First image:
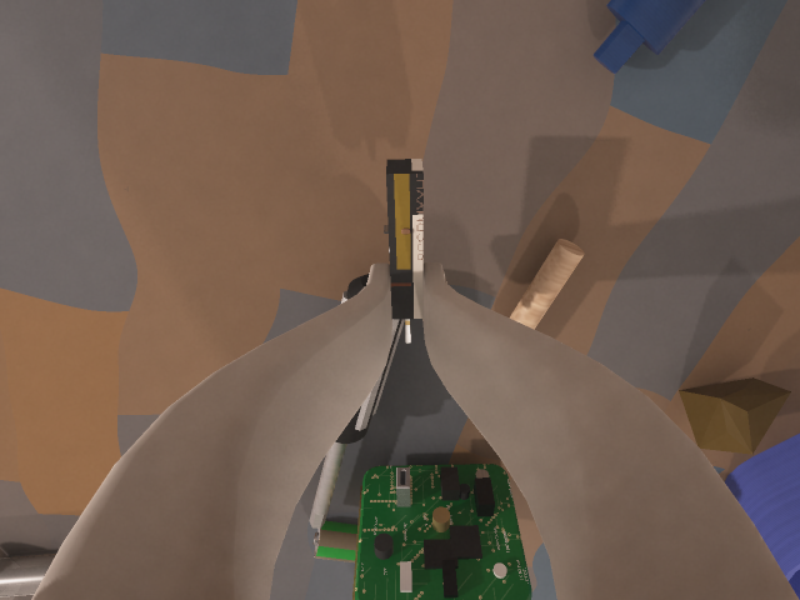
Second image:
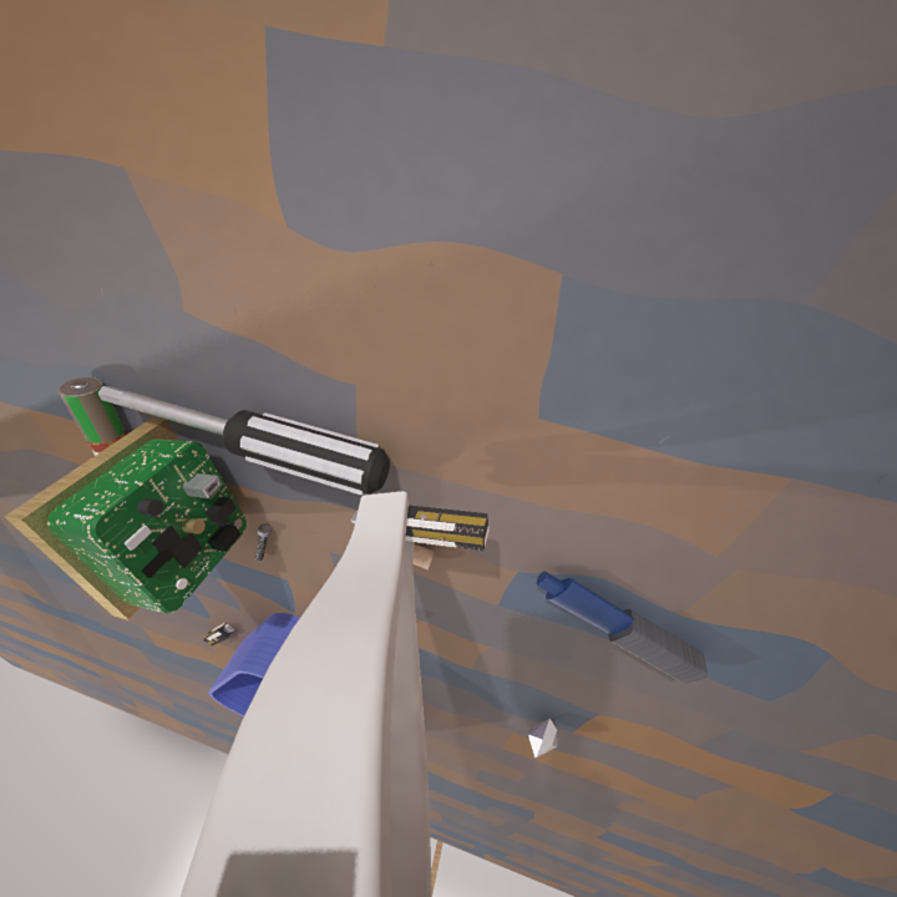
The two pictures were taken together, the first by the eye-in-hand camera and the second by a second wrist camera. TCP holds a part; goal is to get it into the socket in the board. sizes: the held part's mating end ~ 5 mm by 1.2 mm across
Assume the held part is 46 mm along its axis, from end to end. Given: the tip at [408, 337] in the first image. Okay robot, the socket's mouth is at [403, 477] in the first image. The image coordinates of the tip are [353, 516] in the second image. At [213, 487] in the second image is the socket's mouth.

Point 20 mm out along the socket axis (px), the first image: [402, 437]
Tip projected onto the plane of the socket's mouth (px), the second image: [208, 498]
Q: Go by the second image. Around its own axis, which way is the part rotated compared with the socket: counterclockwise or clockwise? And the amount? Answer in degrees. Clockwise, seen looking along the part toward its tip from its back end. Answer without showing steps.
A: 0 deg
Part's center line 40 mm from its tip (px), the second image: [467, 529]
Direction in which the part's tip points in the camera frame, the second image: [-0.95, -0.06, 0.30]
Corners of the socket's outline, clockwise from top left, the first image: [400, 470], [405, 470], [405, 484], [400, 484]
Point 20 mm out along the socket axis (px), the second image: [255, 491]
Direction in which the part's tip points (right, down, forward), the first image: [0.01, 0.83, 0.55]
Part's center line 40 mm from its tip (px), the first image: [405, 192]
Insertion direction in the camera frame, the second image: [-0.95, -0.07, 0.29]
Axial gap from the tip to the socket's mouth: 63 mm
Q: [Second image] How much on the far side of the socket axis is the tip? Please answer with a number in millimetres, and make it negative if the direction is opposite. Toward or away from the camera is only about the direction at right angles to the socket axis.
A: -1
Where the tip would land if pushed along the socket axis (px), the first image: [409, 488]
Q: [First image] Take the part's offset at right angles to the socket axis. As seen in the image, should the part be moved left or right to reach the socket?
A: Left
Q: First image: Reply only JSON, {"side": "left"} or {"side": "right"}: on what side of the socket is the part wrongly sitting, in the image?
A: {"side": "right"}
